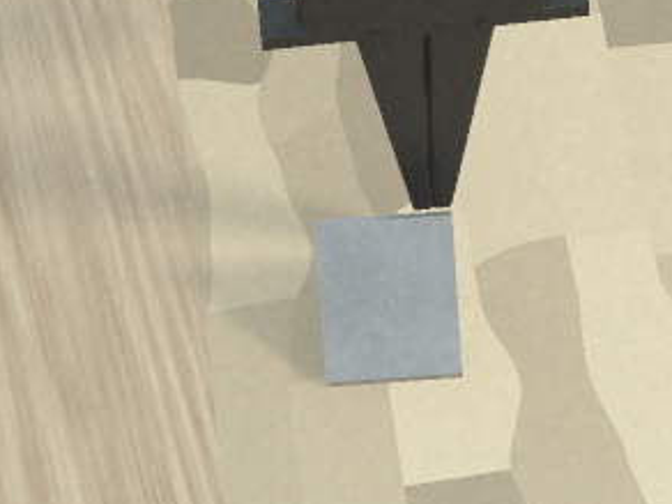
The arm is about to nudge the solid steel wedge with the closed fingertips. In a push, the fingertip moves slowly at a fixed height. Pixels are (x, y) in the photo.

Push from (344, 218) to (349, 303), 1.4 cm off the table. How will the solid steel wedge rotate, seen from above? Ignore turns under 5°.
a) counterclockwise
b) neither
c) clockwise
a
